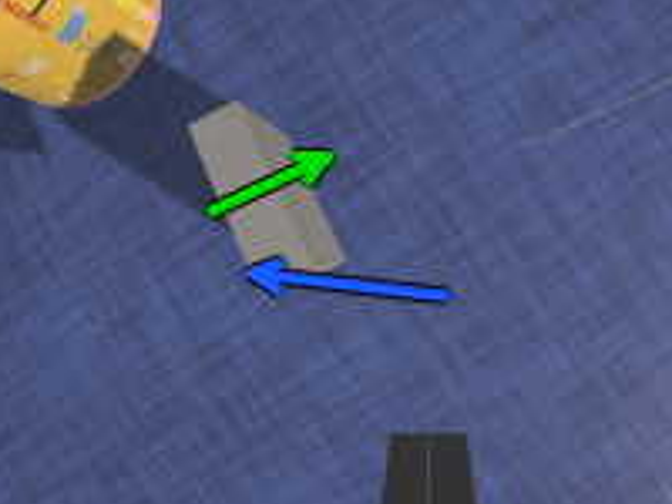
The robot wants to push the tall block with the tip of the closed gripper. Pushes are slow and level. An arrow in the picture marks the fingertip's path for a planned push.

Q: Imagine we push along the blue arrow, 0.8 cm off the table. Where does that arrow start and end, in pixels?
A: From (444, 295) to (252, 273)

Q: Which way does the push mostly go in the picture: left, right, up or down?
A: left

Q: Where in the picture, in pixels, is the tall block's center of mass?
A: (276, 202)

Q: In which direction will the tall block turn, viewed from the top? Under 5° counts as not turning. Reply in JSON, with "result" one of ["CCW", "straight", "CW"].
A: {"result": "CW"}
